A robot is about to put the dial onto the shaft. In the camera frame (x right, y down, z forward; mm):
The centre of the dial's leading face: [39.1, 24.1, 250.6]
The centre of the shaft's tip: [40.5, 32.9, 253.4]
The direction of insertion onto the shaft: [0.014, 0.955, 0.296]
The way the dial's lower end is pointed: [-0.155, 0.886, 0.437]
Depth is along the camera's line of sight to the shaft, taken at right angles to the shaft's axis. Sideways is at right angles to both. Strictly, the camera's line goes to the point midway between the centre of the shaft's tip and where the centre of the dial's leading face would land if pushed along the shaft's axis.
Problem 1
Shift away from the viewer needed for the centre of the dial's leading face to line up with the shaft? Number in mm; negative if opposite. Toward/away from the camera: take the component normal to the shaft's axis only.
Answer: 0
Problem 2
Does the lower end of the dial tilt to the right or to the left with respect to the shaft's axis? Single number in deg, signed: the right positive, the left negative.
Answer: -11
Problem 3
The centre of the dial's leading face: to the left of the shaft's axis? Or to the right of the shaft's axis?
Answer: Left
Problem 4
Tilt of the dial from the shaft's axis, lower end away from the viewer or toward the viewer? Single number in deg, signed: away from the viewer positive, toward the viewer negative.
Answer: 7
